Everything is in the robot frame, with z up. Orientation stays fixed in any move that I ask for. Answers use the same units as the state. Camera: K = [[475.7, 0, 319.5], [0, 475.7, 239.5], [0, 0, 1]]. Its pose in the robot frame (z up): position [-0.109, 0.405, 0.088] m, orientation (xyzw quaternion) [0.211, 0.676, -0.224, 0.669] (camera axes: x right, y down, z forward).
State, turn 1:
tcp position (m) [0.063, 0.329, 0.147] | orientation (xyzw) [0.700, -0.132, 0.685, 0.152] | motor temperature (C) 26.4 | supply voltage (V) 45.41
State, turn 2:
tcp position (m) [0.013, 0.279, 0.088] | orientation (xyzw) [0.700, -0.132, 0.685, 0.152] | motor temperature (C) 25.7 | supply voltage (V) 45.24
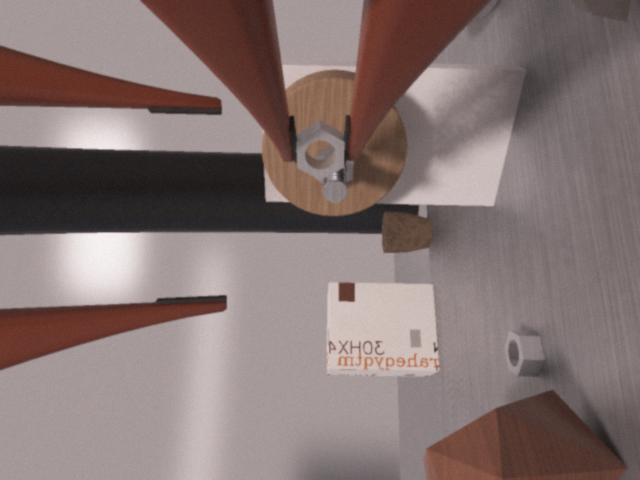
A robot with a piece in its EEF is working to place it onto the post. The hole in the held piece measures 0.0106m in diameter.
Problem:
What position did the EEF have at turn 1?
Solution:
[0.063, 0.329, 0.147]
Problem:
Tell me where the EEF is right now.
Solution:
[0.013, 0.279, 0.088]
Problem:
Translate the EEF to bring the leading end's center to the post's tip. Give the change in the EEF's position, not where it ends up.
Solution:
[0.021, 0.003, -0.006]
